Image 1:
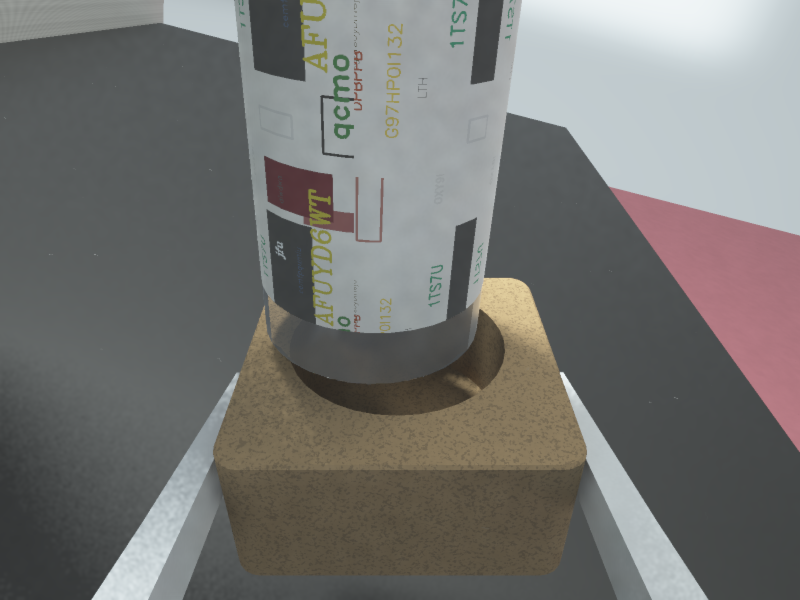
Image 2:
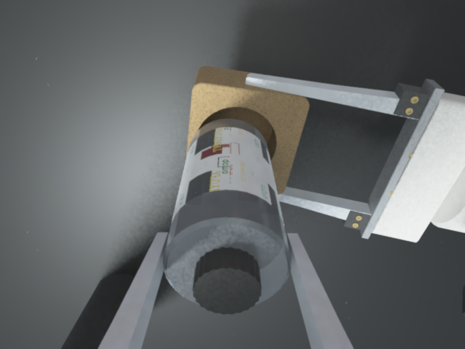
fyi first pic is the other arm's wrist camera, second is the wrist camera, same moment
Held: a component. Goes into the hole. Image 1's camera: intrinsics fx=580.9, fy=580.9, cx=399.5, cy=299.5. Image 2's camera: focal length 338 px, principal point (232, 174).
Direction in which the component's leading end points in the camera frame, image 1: [-0.04, 0.84, 0.53]

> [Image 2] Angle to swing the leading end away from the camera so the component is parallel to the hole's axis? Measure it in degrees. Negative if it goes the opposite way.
-2
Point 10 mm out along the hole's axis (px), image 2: (236, 151)
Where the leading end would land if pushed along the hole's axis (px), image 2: (228, 152)
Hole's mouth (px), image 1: (397, 340)
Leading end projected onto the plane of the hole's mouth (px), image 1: (372, 330)
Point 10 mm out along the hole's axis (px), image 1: (397, 310)

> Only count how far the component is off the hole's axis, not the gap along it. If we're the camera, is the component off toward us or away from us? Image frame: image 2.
away from us

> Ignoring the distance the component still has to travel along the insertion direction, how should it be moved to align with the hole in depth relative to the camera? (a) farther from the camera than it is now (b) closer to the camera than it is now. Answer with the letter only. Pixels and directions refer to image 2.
b
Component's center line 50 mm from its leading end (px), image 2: (228, 193)
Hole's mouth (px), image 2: (235, 145)

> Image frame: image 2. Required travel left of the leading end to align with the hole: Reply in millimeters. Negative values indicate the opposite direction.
-5.7

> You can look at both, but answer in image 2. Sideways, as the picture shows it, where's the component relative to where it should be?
Too far left
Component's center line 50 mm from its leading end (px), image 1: (375, 149)
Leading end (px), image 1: (372, 320)
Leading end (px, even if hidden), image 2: (228, 154)

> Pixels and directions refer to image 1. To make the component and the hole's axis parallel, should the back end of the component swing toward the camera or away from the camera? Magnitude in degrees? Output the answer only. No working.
0°
